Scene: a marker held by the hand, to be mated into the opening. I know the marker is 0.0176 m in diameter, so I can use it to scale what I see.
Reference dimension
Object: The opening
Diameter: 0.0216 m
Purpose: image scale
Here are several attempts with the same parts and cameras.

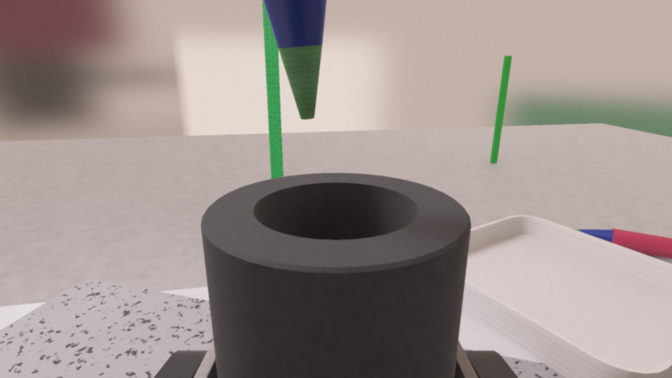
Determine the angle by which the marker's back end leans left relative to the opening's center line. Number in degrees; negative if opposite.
4.4
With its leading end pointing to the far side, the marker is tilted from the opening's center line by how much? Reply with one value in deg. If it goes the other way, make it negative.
2.2
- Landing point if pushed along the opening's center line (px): [309, 203]

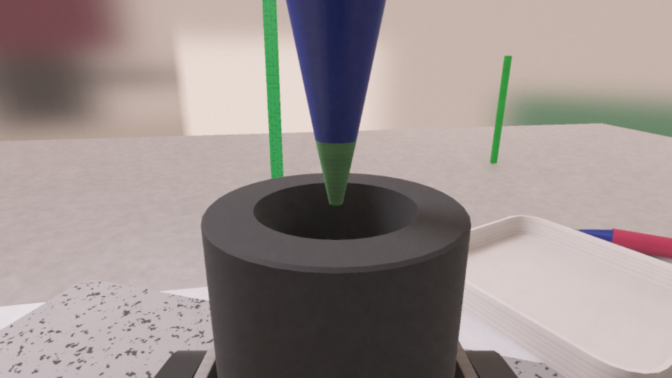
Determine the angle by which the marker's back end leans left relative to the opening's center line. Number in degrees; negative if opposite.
0.0
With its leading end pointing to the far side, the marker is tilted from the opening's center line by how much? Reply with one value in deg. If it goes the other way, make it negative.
0.0
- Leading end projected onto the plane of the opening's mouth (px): [336, 205]

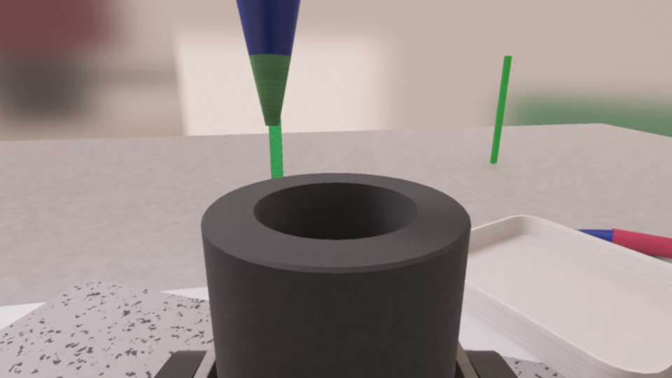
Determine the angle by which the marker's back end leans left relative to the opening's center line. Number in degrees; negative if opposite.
-0.6
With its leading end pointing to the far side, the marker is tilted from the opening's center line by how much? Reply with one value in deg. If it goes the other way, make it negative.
-5.7
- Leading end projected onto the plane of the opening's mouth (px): [275, 200]

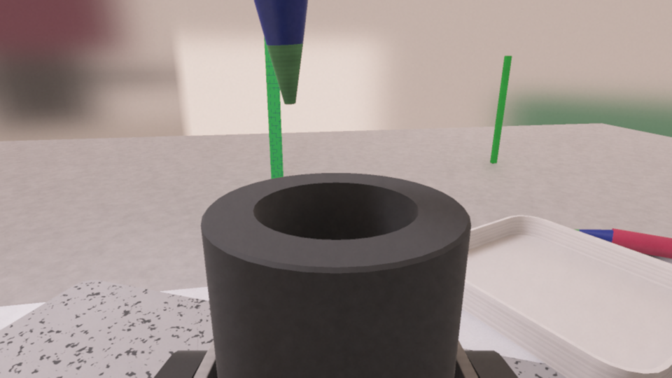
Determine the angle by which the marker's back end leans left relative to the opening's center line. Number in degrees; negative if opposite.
2.6
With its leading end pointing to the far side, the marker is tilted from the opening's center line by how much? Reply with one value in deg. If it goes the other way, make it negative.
5.9
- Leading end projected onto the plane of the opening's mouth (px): [292, 180]

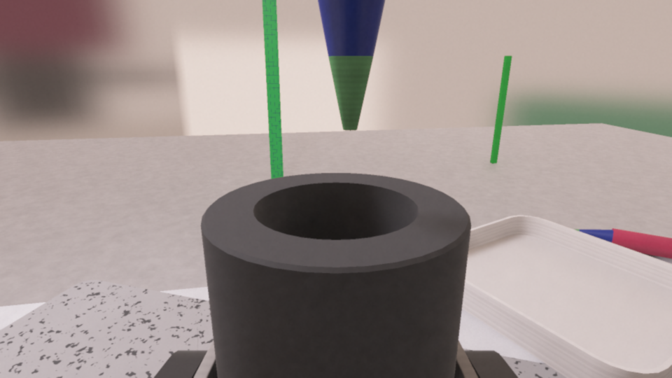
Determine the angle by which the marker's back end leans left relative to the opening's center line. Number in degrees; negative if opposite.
0.0
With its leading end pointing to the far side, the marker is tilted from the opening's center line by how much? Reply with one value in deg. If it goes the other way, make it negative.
0.0
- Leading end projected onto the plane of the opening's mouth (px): [349, 208]

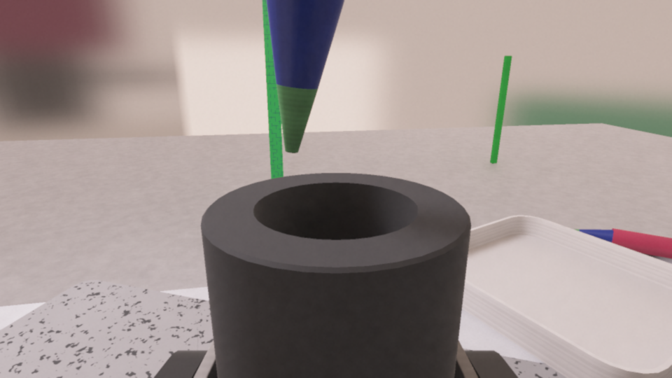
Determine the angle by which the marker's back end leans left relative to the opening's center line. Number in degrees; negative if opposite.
-6.9
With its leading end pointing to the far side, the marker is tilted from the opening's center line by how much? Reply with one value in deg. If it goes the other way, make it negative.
2.9
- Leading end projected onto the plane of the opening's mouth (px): [293, 200]

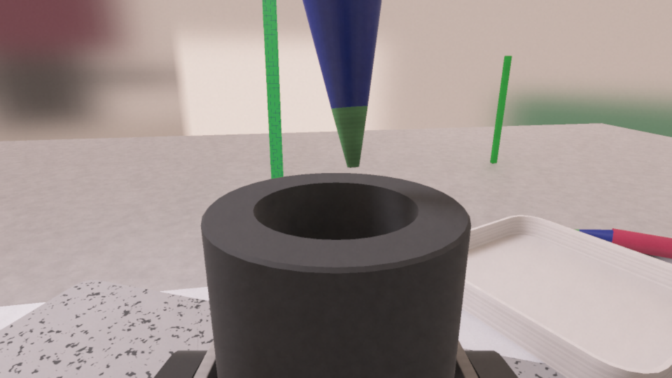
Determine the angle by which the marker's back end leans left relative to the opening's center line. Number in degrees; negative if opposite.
4.2
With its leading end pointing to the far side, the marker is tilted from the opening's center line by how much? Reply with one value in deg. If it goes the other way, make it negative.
-7.3
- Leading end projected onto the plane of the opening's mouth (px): [353, 190]
